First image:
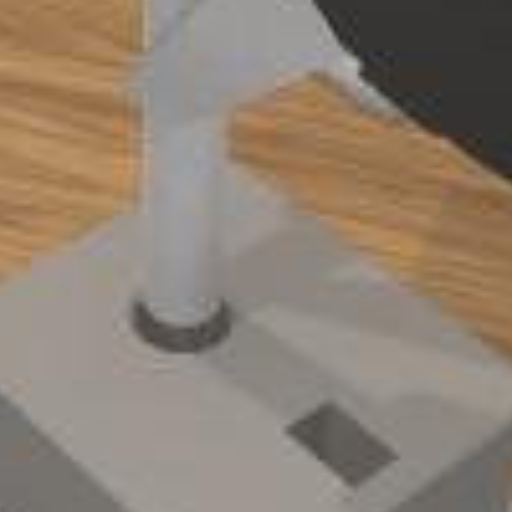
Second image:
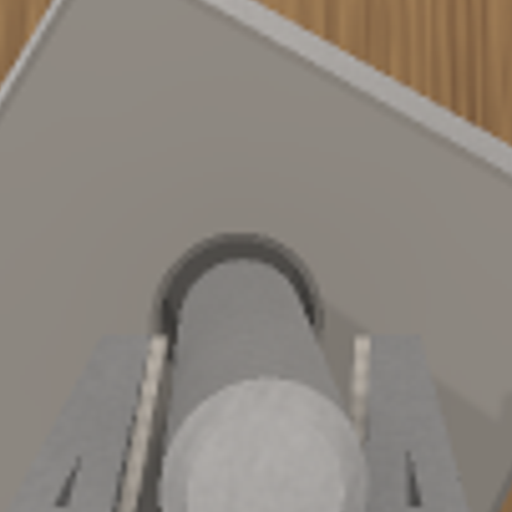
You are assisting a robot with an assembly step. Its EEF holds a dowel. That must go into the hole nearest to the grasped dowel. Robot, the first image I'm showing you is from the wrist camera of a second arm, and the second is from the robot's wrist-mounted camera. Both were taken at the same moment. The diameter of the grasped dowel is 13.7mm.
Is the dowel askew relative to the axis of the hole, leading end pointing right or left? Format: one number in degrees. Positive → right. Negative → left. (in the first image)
0
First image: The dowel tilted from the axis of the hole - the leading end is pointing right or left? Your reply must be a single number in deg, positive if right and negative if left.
0
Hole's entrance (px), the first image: (183, 314)
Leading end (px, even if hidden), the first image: (182, 305)
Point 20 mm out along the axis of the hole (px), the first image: (184, 232)
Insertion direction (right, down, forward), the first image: [0.02, 0.68, 0.74]
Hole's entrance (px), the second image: (237, 321)
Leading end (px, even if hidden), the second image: (240, 321)
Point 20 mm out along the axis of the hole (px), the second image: (240, 349)
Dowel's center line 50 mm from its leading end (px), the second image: (253, 407)
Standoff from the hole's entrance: 1.7 mm
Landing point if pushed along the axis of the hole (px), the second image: (240, 319)
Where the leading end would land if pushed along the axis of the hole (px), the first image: (182, 312)
